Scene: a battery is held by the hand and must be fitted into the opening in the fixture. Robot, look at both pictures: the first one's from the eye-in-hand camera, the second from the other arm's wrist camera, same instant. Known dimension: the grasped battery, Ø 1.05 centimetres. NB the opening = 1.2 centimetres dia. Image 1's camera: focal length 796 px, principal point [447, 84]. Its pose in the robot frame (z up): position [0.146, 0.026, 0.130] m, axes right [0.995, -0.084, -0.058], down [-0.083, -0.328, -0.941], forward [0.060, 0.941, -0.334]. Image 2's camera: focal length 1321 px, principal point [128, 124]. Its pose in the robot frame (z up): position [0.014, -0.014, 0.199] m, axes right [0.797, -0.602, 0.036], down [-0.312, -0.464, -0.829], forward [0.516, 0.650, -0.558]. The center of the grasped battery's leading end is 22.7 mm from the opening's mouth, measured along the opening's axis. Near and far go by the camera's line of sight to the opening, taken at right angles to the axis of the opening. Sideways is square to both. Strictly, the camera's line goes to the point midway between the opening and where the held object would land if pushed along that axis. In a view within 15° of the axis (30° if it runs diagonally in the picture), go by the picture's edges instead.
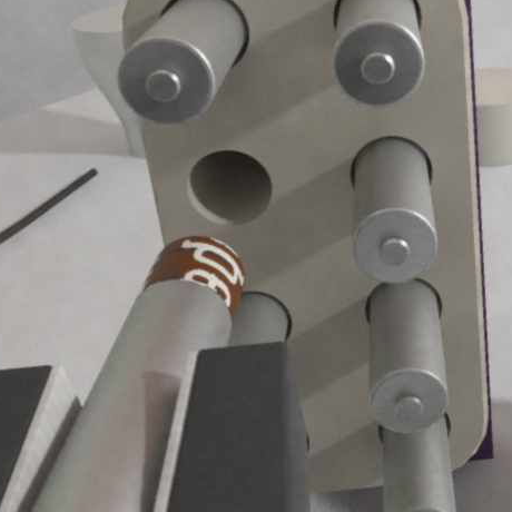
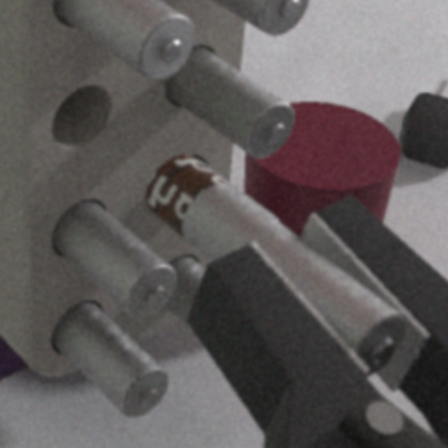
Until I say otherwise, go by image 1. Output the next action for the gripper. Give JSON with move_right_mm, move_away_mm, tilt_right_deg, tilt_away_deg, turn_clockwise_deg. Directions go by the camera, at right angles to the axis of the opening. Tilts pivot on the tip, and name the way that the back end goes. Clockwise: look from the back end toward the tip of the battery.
{"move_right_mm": -0.3, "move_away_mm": 0.4, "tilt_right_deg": 0, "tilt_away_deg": 0, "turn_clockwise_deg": 0}
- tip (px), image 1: [199, 273]
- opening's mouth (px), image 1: [229, 188]
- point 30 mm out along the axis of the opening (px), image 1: [182, 313]
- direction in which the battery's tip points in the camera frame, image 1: [-0.08, -0.33, 0.94]
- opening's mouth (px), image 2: [82, 117]
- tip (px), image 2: [170, 183]
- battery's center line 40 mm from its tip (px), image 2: [357, 330]
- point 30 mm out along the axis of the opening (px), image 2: [198, 209]
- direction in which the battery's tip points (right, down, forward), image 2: [-0.60, -0.46, 0.65]
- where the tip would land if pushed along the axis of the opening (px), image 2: [84, 115]
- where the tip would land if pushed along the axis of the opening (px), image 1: [232, 186]
